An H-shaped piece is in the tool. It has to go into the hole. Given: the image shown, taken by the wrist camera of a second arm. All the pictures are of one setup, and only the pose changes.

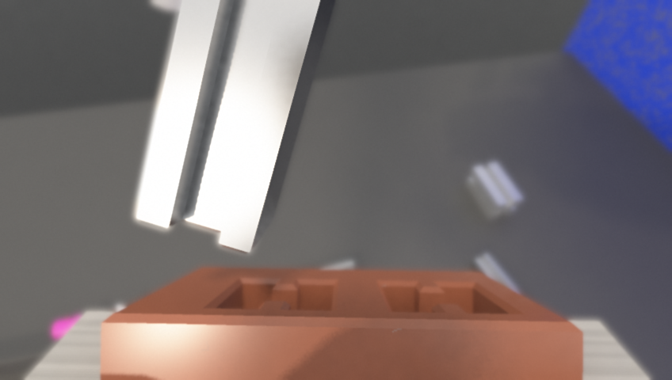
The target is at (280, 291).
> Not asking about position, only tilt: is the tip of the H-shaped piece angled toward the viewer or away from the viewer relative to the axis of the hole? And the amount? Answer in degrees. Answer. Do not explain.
away, 15°
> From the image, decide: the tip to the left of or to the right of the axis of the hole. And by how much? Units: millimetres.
left, 10.8 mm
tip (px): (213, 223)

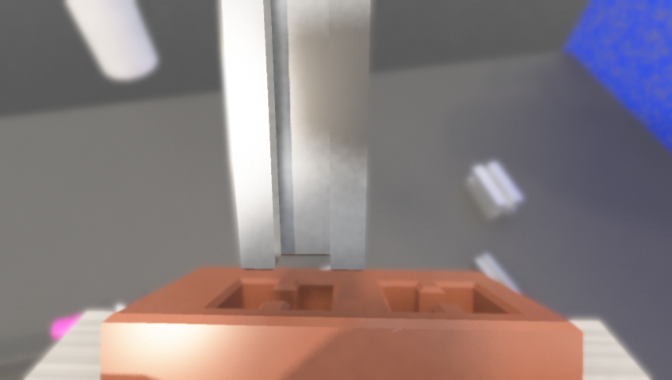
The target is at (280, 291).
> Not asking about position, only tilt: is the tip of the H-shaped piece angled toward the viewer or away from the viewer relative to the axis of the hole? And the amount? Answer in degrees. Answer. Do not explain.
away, 15°
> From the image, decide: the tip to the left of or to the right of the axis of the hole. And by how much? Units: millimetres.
right, 4.2 mm
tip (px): (308, 247)

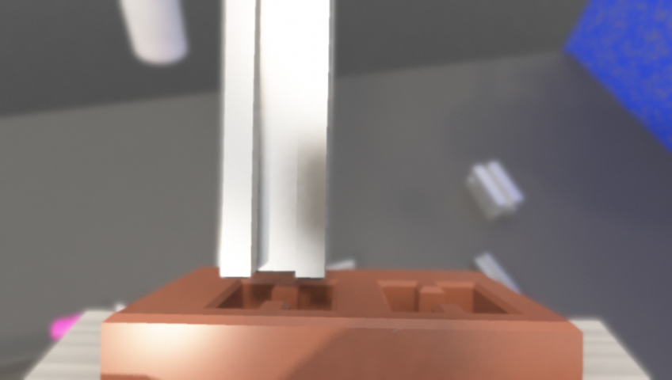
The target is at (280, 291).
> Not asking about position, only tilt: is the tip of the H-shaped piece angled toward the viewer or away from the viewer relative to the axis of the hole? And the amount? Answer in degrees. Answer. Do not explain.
0°
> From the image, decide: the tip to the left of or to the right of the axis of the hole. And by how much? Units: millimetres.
0.0 mm
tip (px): (281, 269)

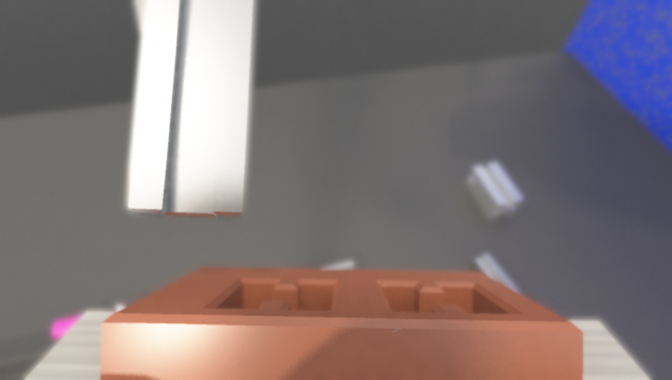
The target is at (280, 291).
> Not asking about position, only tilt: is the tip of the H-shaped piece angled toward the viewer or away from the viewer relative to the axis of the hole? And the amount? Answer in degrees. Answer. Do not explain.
toward, 7°
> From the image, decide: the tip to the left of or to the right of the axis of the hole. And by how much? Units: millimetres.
left, 14.6 mm
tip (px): (192, 217)

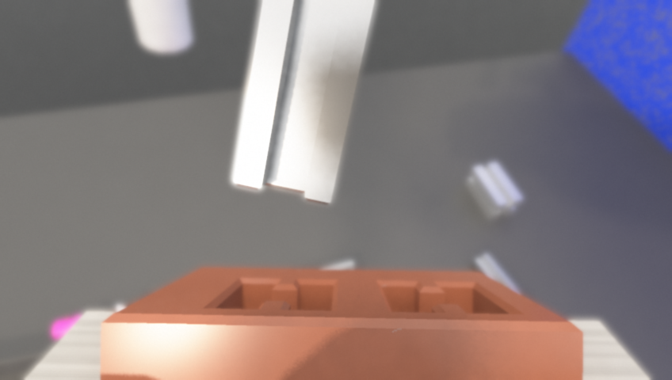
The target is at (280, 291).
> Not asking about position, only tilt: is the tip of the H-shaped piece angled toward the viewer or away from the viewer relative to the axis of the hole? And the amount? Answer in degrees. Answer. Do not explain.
away, 14°
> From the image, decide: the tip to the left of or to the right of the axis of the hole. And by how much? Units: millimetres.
right, 1.3 mm
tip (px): (289, 186)

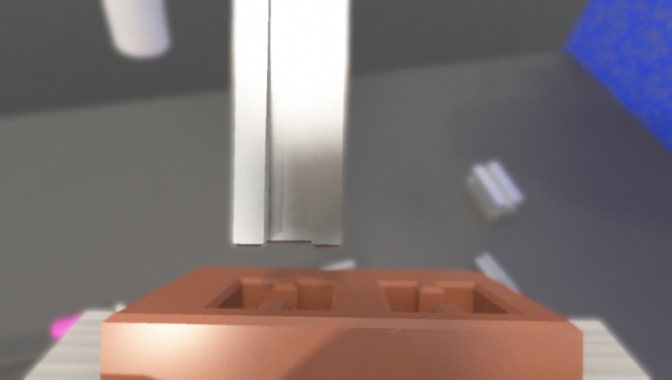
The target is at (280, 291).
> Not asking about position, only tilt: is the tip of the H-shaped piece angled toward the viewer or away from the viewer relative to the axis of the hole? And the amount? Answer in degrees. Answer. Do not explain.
0°
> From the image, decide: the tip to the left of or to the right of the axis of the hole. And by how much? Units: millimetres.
right, 1.7 mm
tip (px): (291, 241)
